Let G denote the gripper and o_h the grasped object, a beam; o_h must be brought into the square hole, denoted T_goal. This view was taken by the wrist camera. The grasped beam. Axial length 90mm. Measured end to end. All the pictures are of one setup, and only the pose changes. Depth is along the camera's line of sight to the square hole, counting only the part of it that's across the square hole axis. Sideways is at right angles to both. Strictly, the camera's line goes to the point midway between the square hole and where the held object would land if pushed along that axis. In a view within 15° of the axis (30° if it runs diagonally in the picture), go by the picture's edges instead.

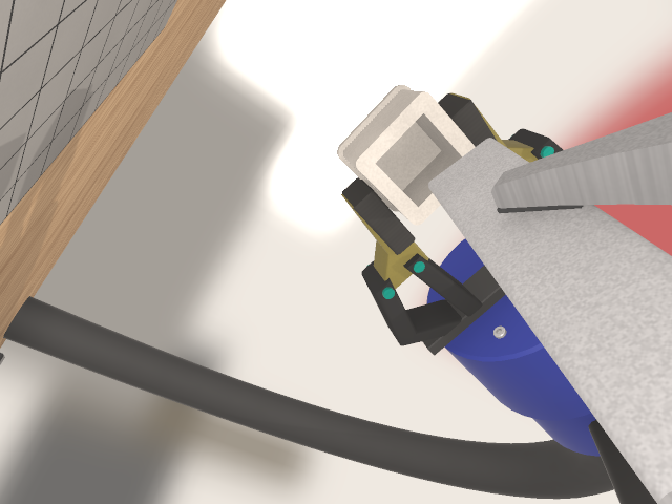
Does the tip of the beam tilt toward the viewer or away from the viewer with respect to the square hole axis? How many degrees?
Away, 2°

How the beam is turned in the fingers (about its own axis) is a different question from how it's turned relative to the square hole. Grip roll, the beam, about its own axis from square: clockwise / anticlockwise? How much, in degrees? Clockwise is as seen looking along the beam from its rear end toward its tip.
Anticlockwise, 12°

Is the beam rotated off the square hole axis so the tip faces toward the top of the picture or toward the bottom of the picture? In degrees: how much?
Up, 8°

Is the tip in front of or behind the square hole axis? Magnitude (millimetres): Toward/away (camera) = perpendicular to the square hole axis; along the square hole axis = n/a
Behind, 7.1 mm

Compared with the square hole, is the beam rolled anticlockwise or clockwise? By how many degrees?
Clockwise, 6°

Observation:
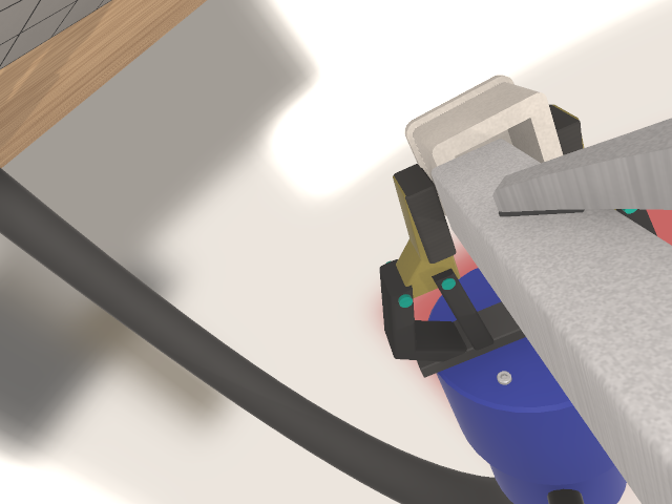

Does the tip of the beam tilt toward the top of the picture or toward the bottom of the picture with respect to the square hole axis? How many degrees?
0°

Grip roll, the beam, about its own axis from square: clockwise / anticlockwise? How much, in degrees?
Clockwise, 3°

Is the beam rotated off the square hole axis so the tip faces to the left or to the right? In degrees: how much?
Right, 1°

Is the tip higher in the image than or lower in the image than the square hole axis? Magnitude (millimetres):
Lower, 3.7 mm

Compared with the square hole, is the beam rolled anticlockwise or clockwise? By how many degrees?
Clockwise, 3°

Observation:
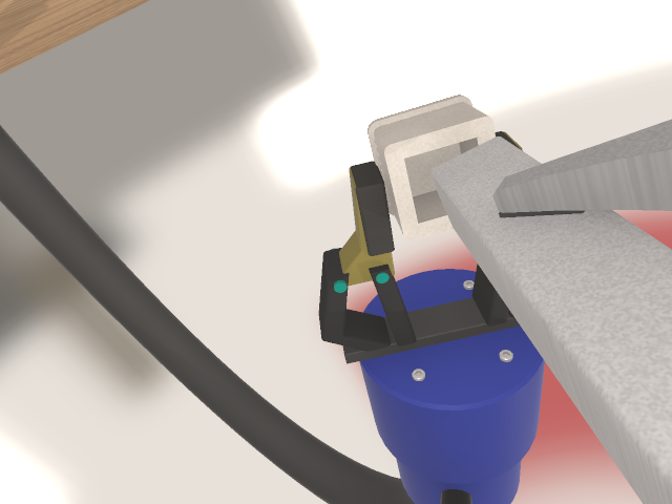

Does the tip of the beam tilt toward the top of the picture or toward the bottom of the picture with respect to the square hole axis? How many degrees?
0°

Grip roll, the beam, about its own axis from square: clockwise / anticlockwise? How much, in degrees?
0°

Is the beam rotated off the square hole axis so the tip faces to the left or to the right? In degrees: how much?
0°

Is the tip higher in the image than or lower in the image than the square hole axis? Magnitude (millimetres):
Higher, 3.0 mm

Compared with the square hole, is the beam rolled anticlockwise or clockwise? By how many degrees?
Anticlockwise, 11°

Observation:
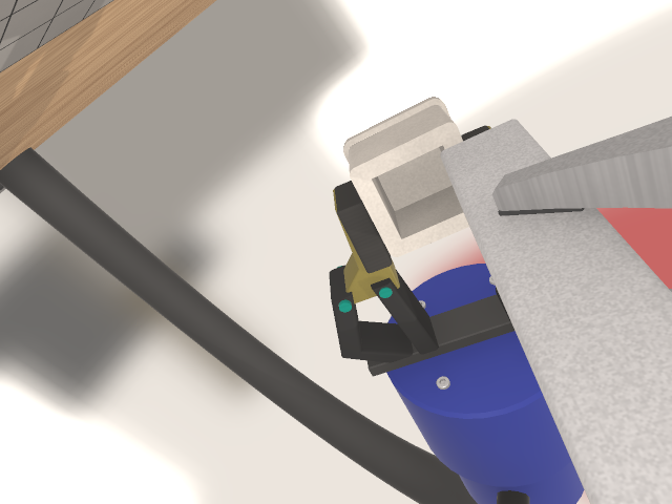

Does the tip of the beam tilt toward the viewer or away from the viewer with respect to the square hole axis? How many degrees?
Toward, 6°

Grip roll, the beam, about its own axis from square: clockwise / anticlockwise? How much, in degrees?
0°

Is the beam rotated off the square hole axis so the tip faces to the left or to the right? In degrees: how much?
Right, 3°

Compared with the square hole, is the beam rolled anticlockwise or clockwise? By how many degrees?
0°

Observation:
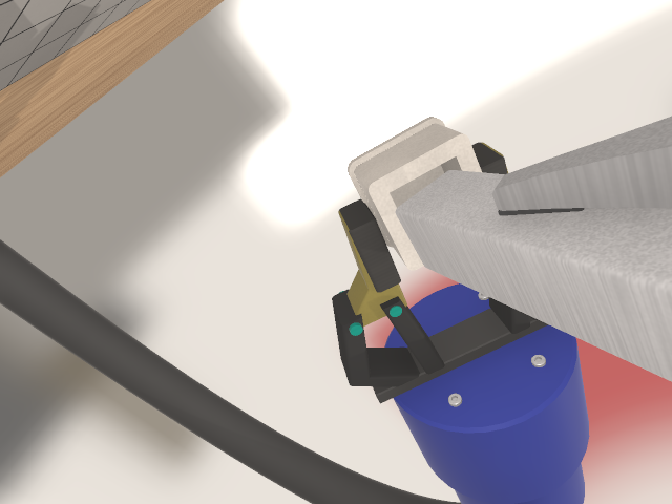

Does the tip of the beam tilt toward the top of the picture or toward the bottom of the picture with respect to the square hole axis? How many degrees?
Down, 9°

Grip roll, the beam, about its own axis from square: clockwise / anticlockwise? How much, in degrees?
Anticlockwise, 1°

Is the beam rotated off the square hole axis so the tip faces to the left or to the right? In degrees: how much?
Left, 11°

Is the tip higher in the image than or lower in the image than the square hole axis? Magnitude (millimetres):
Lower, 1.2 mm

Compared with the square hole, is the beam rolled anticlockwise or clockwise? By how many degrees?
Anticlockwise, 2°

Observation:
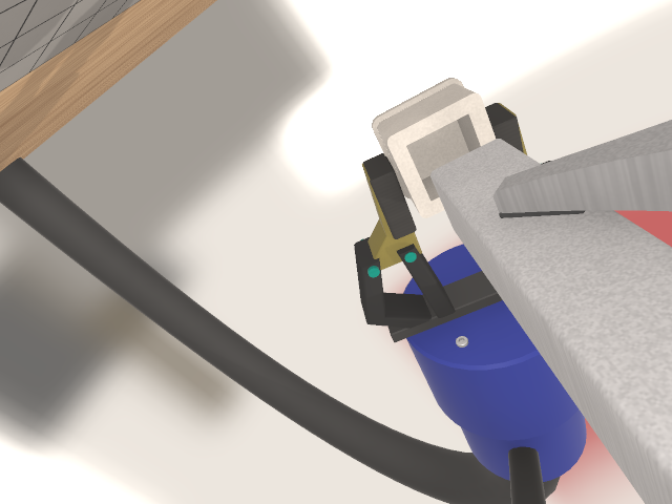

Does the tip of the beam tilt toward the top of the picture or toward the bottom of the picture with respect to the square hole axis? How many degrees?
0°

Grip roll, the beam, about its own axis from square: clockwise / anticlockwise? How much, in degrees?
0°

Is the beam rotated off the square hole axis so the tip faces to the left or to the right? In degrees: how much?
0°

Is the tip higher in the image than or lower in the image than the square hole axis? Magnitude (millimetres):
0.0 mm

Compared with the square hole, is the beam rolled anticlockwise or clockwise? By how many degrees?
0°

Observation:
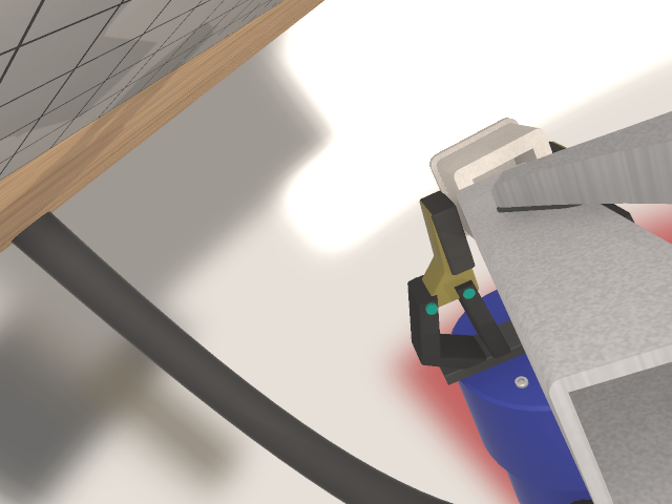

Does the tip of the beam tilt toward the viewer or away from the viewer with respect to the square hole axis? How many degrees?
Away, 11°

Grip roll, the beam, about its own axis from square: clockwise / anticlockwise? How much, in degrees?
0°

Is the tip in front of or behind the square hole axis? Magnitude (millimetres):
In front, 12.4 mm

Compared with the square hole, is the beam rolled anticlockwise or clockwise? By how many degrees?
Clockwise, 1°
